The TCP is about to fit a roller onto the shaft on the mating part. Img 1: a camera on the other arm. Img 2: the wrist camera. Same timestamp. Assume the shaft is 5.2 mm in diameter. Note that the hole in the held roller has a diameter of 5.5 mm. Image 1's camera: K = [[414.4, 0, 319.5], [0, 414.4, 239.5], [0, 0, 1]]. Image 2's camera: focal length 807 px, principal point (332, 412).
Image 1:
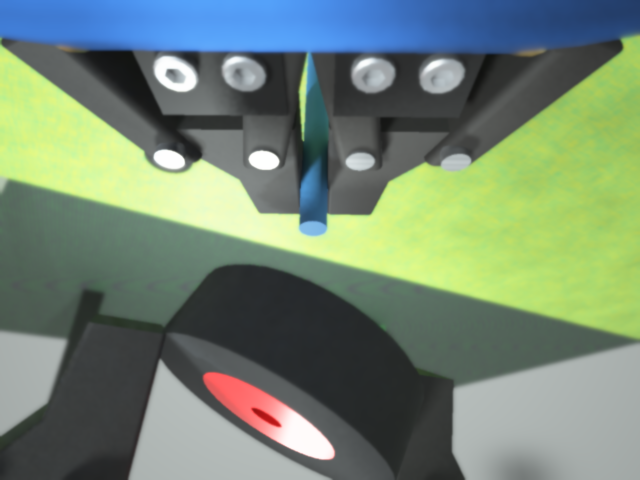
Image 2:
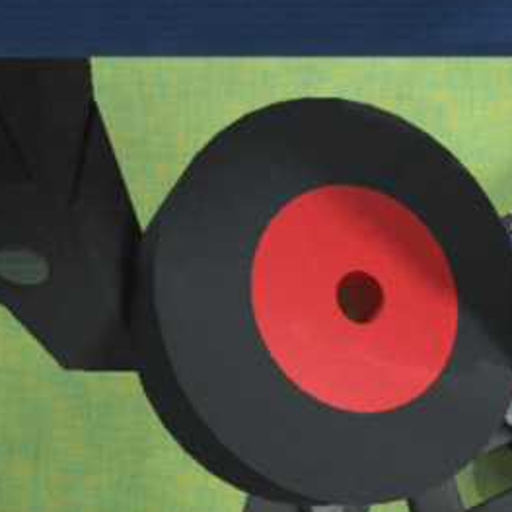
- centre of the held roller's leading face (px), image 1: (307, 345)
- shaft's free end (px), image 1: (312, 229)
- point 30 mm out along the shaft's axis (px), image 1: (307, 404)
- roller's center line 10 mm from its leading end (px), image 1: (277, 397)
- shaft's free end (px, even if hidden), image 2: (331, 390)
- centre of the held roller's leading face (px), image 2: (306, 325)
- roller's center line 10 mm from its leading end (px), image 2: (345, 304)
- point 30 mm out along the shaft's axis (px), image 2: (321, 363)
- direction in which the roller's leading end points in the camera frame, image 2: [-0.43, 0.11, 0.90]
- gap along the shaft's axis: 20 mm
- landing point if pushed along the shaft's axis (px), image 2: (316, 349)
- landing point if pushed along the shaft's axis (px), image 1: (310, 245)
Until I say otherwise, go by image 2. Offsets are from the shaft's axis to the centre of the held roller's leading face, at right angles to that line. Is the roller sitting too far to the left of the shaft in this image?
Yes
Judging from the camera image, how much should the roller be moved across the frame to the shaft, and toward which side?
2 mm toward the right
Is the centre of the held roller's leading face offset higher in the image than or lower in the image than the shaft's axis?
higher
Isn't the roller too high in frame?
Yes
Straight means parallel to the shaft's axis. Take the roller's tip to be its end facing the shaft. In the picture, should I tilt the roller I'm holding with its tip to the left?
No
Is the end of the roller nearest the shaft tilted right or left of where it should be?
left
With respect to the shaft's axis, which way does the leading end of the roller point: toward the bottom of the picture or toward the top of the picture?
down
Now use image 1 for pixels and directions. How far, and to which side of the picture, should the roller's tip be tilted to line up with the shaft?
26° to the left
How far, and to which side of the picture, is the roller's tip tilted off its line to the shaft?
26° to the right
